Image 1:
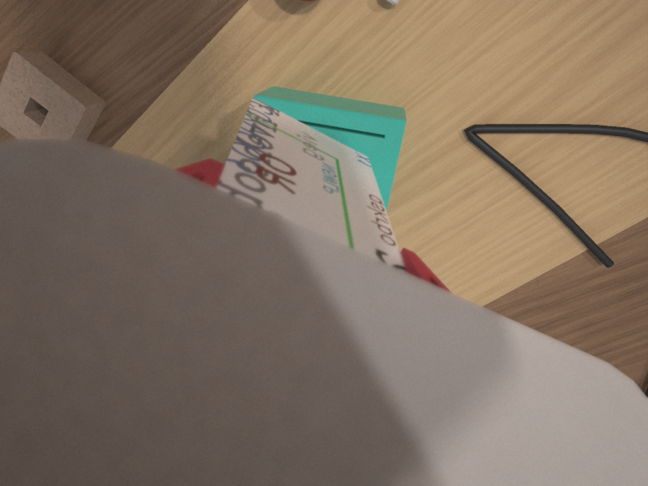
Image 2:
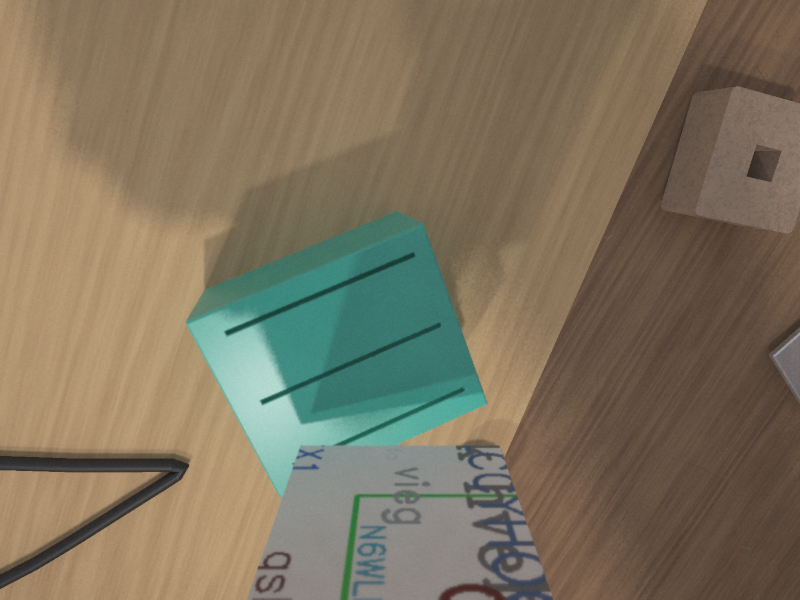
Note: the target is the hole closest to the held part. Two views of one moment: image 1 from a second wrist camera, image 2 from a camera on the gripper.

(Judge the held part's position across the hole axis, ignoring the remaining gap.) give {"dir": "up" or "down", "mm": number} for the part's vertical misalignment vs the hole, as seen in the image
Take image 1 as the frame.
{"dir": "up", "mm": 1}
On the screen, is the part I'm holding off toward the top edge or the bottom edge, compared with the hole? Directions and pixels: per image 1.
top
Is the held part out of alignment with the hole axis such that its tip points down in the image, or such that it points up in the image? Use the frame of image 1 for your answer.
Up
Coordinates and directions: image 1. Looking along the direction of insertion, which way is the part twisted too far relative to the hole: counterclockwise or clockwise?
clockwise
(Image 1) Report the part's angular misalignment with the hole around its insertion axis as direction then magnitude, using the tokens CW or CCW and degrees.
CW 21
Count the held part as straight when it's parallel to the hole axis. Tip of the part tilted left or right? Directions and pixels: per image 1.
Left
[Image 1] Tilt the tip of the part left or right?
Right
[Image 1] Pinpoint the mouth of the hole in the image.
x=323, y=126
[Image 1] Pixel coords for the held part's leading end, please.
x=312, y=129
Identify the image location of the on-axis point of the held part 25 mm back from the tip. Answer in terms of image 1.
x=313, y=150
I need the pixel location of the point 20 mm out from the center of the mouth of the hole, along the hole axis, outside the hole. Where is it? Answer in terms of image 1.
x=316, y=136
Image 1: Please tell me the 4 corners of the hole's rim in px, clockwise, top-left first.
x=265, y=114, x=382, y=134, x=382, y=138, x=265, y=118
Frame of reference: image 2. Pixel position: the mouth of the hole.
x=380, y=426
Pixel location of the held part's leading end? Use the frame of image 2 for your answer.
x=400, y=446
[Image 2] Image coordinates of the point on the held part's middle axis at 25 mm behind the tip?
x=400, y=502
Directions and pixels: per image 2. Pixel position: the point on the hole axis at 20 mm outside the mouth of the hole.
x=393, y=463
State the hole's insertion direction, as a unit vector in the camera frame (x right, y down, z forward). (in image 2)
[-0.20, -0.26, 0.95]
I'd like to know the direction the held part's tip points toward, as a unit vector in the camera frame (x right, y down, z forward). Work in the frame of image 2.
[0.00, -0.25, 0.97]
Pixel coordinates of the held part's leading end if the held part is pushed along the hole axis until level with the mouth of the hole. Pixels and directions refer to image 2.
x=391, y=424
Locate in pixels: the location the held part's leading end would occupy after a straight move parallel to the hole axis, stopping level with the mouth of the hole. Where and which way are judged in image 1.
x=316, y=123
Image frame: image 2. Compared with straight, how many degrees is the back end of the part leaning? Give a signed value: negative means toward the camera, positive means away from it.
-4°
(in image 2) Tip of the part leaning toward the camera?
No
